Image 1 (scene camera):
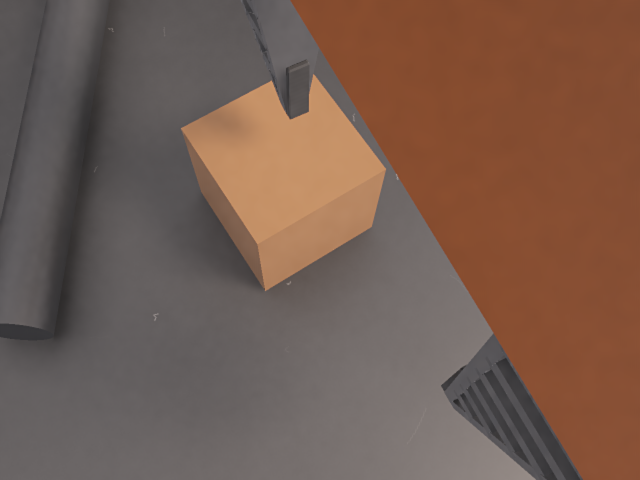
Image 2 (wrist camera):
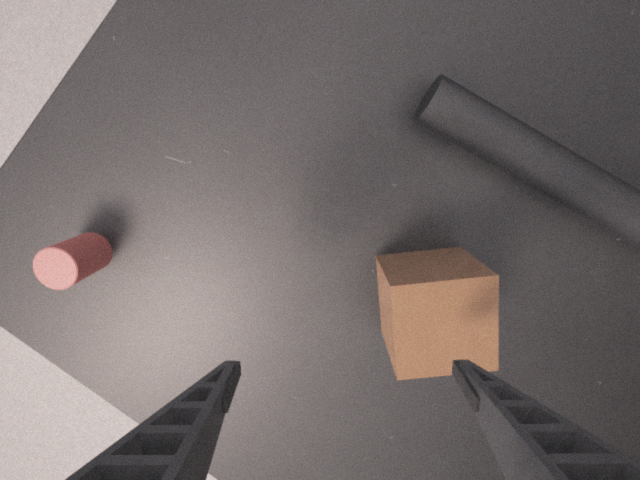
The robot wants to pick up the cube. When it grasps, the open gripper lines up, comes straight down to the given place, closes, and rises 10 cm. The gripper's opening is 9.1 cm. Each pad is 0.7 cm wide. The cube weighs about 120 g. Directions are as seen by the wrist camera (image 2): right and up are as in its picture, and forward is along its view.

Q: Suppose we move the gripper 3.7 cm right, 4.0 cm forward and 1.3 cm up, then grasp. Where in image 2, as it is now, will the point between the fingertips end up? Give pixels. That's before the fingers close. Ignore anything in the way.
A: (409, 317)

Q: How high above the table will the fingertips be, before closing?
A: 3.5 cm

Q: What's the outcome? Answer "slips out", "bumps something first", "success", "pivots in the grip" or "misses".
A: success

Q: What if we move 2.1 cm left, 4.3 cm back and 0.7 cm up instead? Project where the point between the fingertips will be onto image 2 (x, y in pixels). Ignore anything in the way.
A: (288, 389)

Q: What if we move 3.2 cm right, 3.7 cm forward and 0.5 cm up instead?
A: (401, 334)

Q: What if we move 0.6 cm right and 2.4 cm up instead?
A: (360, 312)

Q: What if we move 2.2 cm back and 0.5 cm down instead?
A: (350, 400)
